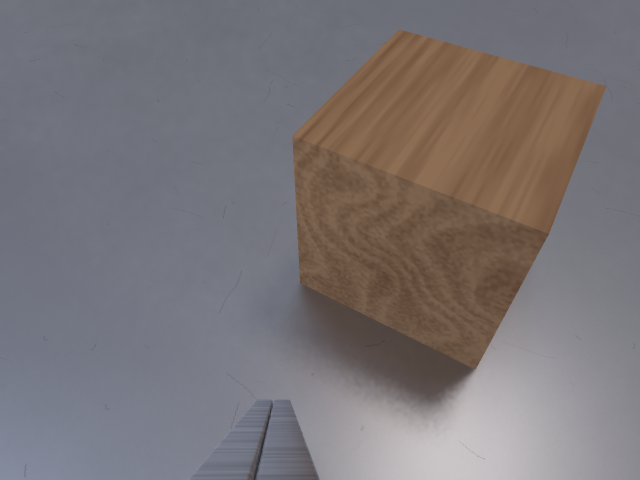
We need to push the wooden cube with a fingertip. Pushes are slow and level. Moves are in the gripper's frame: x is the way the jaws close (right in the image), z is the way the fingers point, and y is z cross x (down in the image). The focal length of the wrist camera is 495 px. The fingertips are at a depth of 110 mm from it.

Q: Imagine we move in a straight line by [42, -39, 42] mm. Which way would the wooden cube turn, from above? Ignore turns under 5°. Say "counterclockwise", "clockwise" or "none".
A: none

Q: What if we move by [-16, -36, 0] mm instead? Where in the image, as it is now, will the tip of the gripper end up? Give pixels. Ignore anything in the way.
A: [194, 275]

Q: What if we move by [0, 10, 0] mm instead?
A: [274, 475]

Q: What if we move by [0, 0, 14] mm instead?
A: [279, 403]
